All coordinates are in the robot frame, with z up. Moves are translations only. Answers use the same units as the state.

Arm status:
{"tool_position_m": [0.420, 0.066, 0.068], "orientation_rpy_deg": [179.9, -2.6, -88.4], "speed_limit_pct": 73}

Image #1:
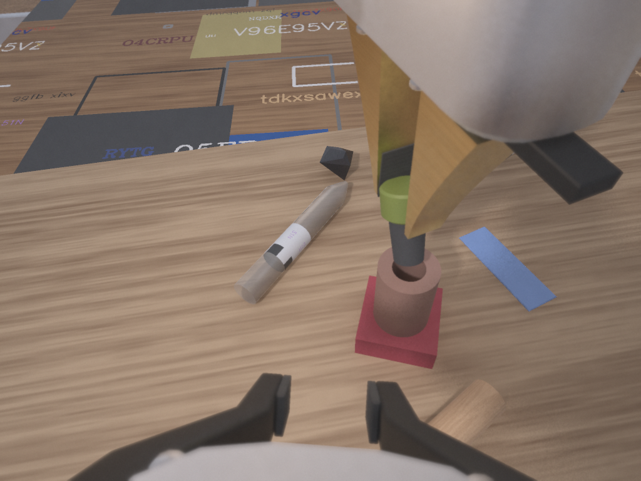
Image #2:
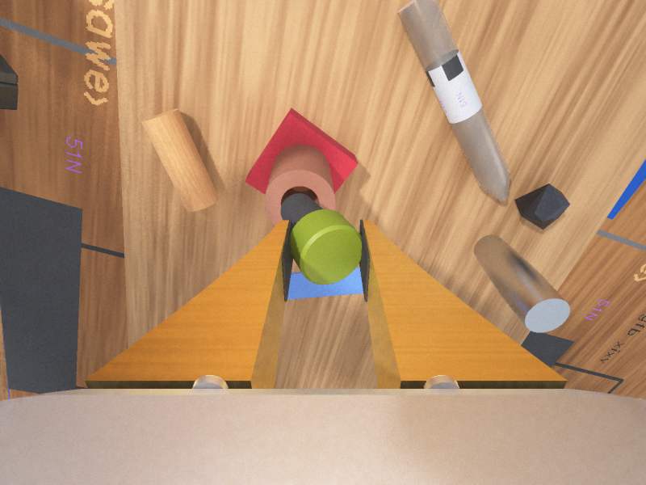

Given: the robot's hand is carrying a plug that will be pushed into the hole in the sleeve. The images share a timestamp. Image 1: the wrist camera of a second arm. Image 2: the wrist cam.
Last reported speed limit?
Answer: 73%
